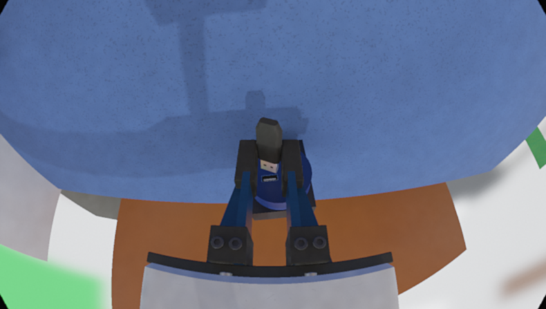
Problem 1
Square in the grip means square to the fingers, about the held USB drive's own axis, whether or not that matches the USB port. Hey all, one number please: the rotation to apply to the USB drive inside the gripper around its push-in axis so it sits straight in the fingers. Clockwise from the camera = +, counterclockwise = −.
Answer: -22°
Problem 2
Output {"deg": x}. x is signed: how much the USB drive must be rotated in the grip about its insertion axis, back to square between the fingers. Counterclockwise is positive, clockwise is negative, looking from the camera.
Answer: {"deg": 22}
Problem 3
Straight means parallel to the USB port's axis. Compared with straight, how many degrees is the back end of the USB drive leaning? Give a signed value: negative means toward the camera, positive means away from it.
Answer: +5°
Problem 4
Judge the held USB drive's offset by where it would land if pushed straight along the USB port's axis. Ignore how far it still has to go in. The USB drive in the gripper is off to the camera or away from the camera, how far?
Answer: Away from the camera, 1 mm.
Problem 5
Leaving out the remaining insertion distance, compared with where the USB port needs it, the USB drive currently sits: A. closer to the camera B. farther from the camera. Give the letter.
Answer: B
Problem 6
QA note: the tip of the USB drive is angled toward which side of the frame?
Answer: Left
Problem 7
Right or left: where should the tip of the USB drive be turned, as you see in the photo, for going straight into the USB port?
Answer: right
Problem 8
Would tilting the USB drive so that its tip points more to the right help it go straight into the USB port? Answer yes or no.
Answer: yes
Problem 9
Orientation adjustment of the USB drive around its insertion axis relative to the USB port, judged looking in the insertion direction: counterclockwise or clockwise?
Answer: counterclockwise
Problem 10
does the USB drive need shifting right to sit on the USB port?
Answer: no
